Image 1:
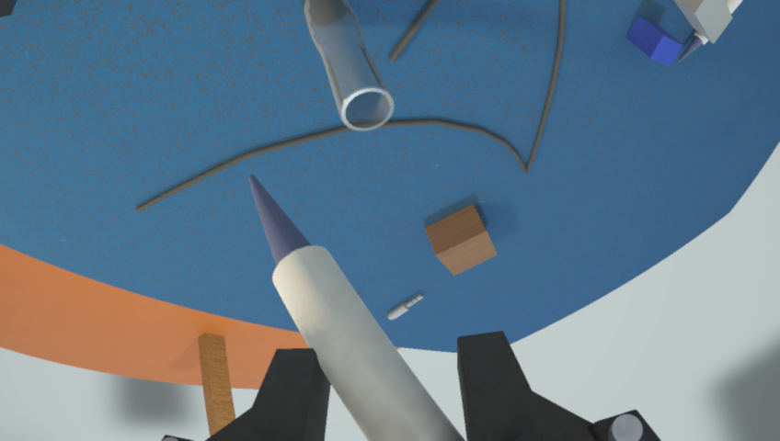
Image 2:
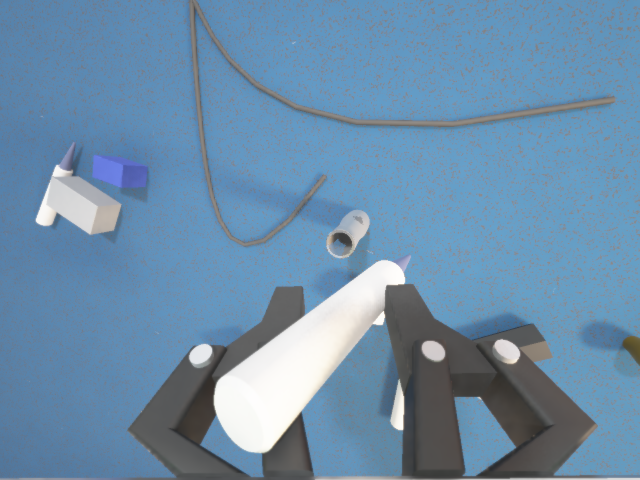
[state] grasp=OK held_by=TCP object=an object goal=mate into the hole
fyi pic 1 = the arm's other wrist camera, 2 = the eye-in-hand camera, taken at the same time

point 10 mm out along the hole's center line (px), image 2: (336, 248)
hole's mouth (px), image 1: (368, 110)
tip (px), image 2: (409, 256)
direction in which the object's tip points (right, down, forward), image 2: [0.53, -0.20, 0.83]
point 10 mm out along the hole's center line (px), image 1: (377, 133)
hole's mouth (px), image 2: (340, 244)

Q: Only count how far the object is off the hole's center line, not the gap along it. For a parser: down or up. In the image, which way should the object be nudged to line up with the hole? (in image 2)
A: up
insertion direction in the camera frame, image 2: [0.24, -0.21, 0.95]
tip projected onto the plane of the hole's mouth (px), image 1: (250, 144)
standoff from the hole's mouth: 12.4 mm
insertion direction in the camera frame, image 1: [-0.28, -0.80, 0.53]
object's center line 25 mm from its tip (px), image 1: (290, 248)
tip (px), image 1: (251, 177)
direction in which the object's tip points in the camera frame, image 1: [-0.56, -0.66, 0.50]
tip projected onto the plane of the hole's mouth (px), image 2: (407, 249)

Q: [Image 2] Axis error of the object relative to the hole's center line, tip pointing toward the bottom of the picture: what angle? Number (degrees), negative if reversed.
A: -1

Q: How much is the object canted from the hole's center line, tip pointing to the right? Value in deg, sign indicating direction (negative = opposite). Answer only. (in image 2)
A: 18
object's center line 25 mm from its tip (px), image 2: (391, 272)

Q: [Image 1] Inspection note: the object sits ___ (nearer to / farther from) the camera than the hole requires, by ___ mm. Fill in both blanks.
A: Farther from, 3.3 mm

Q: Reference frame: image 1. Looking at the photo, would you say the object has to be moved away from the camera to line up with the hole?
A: No

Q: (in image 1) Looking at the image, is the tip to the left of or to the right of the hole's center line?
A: left

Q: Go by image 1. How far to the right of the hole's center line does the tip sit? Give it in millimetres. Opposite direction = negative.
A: -33.4
